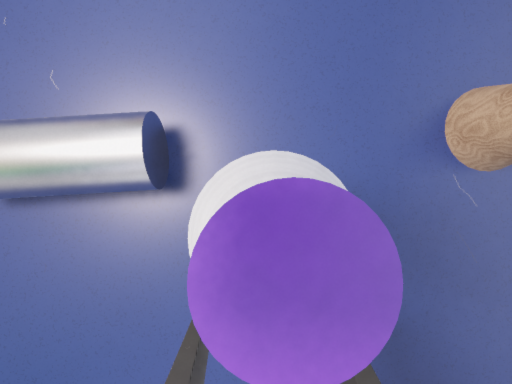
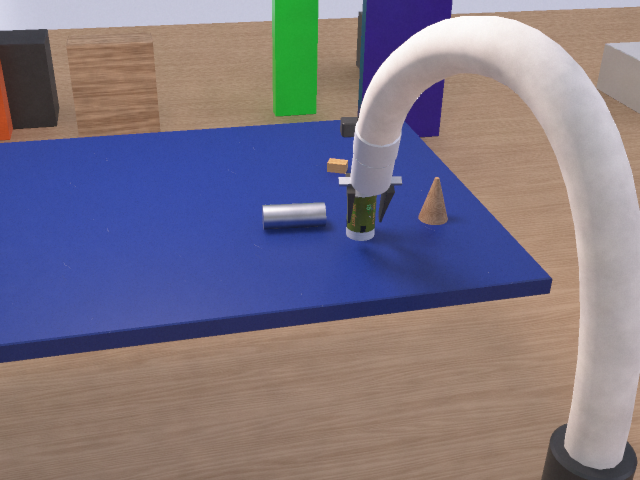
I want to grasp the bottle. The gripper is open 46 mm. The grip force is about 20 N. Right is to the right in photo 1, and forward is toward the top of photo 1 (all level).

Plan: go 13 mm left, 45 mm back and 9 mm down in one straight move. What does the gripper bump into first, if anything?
Nothing
